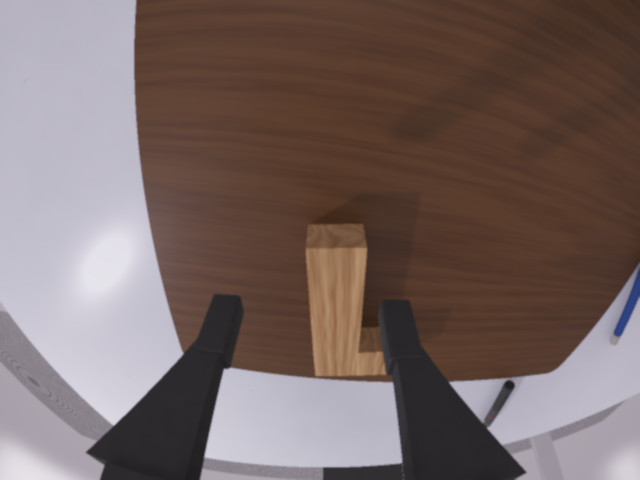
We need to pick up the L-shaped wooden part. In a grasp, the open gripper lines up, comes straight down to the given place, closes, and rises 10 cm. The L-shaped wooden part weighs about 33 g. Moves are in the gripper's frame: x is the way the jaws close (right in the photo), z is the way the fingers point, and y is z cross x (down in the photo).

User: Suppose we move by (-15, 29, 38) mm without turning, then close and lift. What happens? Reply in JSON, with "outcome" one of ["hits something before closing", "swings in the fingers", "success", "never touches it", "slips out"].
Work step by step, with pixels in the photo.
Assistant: Open fingertips: (237, 287) and (330, 290)
Their height above the table: 9 mm
Way in: a finger hits the L-shaped wooden part at (333, 309).
Answer: {"outcome": "hits something before closing"}

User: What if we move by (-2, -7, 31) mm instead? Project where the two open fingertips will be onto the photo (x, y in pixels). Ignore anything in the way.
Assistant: (252, 235) and (367, 238)
